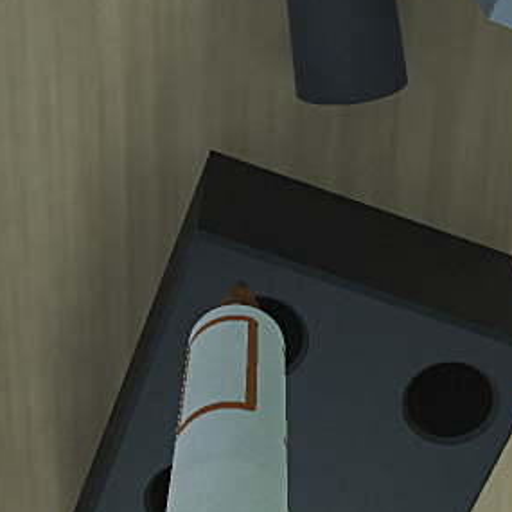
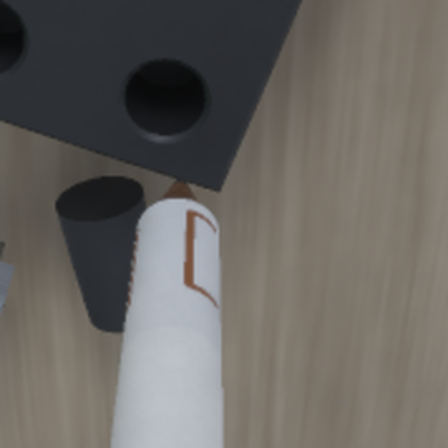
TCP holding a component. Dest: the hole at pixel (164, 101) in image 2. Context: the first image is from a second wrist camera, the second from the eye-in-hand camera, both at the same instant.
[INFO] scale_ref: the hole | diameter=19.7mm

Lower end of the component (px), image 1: (240, 283)
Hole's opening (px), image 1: (259, 339)
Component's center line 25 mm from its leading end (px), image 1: (236, 346)
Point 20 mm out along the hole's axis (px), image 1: (256, 390)
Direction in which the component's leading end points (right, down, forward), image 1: [-0.01, -0.34, 0.94]
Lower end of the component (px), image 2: (180, 179)
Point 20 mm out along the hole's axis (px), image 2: (162, 138)
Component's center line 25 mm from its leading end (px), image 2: (177, 233)
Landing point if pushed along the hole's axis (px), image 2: (181, 166)
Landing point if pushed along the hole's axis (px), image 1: (241, 267)

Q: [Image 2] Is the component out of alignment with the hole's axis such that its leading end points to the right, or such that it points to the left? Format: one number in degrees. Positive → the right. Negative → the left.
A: 1

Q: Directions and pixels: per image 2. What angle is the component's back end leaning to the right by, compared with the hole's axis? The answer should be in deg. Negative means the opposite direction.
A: -1

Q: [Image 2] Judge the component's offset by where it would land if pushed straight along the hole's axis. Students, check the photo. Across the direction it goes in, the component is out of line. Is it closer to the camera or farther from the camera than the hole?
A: Farther

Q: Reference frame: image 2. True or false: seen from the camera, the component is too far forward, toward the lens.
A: False

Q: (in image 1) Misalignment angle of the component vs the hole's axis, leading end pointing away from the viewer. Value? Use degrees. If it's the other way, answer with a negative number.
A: -1
